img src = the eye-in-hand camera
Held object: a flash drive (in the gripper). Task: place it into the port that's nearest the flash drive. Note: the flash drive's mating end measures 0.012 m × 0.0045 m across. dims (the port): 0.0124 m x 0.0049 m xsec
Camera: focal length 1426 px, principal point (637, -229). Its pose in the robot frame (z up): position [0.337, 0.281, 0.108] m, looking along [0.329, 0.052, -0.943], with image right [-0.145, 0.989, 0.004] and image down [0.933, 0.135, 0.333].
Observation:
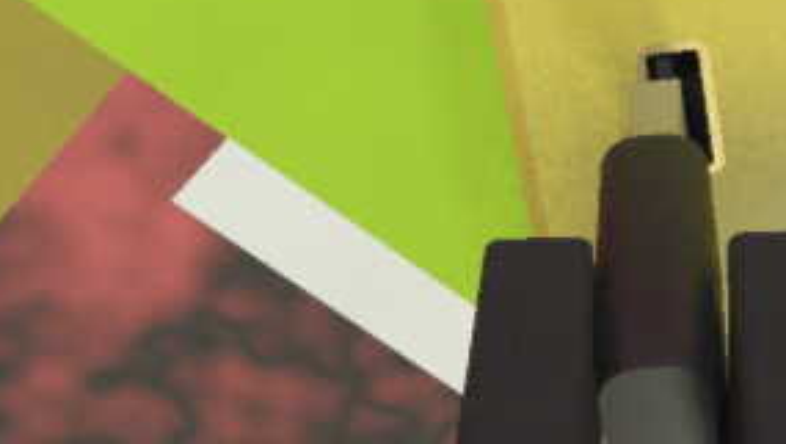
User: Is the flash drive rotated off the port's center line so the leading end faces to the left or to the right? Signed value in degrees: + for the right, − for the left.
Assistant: 1
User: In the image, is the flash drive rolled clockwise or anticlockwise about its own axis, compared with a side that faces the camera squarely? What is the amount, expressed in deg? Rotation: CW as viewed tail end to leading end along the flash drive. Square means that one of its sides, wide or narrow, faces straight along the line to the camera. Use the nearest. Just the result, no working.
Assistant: 6° anticlockwise
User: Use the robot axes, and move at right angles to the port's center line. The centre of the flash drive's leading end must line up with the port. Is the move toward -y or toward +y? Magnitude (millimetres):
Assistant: 1.6 mm +y
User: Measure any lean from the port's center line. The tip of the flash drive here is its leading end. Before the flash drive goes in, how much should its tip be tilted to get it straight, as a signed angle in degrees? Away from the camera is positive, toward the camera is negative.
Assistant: +2°
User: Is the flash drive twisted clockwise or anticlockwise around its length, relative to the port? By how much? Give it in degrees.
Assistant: 1° clockwise
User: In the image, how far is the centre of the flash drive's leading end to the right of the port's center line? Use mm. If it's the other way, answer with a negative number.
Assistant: -1.8
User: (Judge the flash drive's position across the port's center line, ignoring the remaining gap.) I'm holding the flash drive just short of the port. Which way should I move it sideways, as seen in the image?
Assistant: Right.
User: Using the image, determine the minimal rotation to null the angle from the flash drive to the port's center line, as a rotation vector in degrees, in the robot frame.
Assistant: [0, -2, 0]
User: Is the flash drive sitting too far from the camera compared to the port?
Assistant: Yes
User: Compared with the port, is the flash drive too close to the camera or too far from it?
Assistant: Too far
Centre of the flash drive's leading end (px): (661, 135)
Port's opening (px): (680, 110)
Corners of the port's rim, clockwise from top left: (644, 54), (698, 47), (715, 164), (662, 170)
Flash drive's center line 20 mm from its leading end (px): (663, 293)
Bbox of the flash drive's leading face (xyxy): [628, 77, 693, 192]
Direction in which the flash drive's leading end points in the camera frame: [0.01, -0.37, 0.93]
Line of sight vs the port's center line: 33°
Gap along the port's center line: 2.6 mm
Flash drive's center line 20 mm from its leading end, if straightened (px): (666, 285)
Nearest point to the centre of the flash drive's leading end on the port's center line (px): (681, 126)
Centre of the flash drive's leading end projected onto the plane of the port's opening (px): (661, 119)
